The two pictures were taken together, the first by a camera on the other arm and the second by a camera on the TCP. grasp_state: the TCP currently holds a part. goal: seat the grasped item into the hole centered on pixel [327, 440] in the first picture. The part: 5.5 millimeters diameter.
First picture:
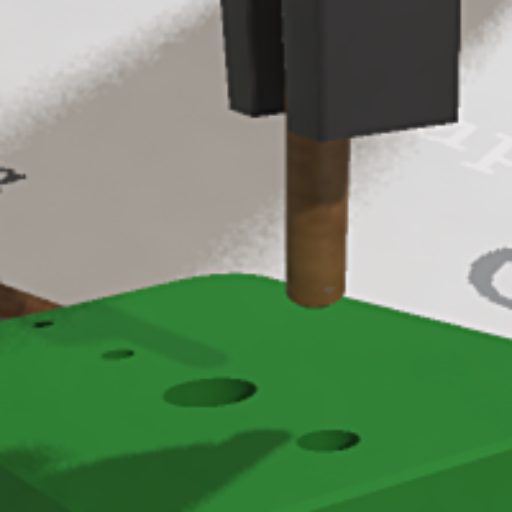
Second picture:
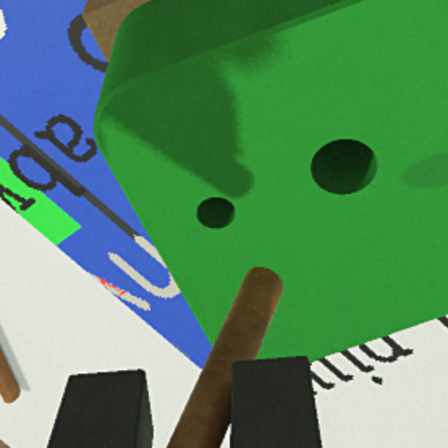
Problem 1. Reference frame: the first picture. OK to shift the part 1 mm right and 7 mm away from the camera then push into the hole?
No. That move goes the wrong way. Tilt the part's back end 3° left and 19° away from the camera, pivoting on its tip. Shift the part 1 mm right and 7 mm towards the camera. Then guide it straight in.
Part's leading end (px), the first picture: (315,297)
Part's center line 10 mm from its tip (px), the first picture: (316,201)
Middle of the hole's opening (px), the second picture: (215,213)
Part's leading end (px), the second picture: (265,279)
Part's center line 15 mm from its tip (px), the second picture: (226,370)
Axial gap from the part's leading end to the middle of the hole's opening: 12 mm
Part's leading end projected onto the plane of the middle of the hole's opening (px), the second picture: (265,217)
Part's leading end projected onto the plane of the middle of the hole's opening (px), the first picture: (320,414)
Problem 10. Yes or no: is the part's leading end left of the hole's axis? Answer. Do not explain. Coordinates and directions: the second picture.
No
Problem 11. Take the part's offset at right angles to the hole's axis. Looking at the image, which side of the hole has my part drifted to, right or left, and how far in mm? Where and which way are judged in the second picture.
Right, 7 mm
